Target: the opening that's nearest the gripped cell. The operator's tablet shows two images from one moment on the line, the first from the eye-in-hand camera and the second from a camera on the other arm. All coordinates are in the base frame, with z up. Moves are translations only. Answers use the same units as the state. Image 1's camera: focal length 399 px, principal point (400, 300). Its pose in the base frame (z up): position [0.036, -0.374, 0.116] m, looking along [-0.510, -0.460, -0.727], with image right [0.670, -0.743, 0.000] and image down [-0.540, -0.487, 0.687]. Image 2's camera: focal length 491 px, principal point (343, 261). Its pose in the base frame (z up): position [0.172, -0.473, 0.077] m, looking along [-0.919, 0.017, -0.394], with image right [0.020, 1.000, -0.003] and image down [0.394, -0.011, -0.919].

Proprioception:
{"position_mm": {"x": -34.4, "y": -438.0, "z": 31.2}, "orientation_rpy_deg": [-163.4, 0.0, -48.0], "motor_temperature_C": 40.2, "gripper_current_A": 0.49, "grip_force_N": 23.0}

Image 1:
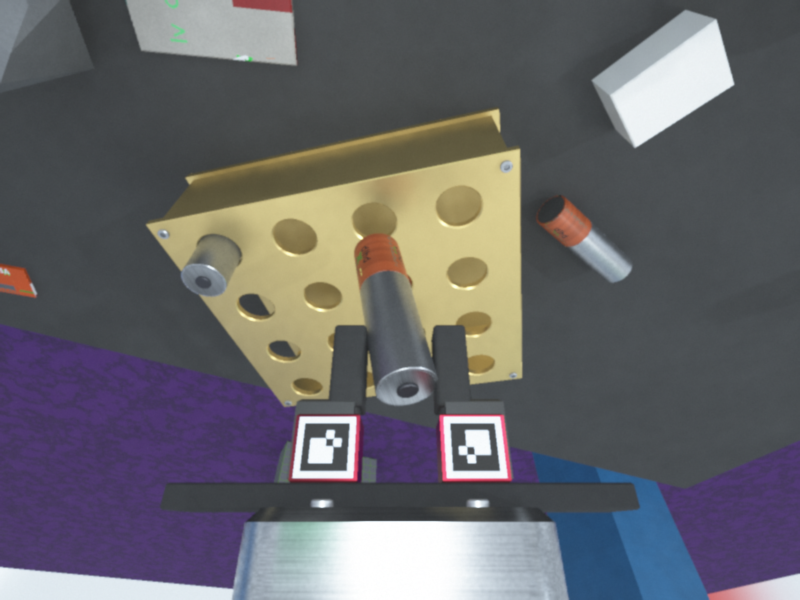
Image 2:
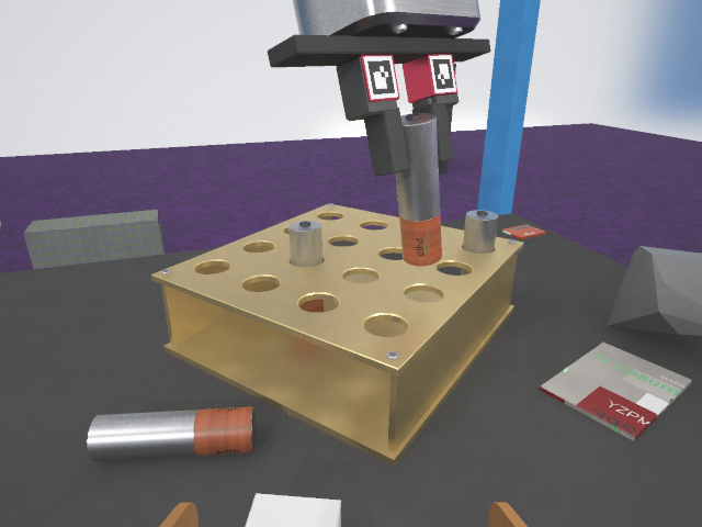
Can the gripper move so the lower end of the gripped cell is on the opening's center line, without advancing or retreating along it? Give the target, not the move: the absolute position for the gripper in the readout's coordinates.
{"x": -34.9, "y": -436.0, "z": 31.2}
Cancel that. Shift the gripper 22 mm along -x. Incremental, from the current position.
{"x": -22.0, "y": 0.0, "z": 0.0}
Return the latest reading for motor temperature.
40.2 C
